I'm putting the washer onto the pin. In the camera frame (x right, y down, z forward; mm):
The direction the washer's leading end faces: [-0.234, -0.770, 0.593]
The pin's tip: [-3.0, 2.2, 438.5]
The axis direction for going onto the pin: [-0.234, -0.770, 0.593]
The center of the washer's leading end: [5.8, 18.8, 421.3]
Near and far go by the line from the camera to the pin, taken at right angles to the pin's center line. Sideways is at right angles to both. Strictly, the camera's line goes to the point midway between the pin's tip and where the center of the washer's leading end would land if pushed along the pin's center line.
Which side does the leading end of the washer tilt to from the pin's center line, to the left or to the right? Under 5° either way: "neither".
neither
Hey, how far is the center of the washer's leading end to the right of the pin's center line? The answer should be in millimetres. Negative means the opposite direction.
3.6
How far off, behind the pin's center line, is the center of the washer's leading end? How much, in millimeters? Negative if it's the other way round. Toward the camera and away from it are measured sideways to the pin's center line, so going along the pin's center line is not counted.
-2.9
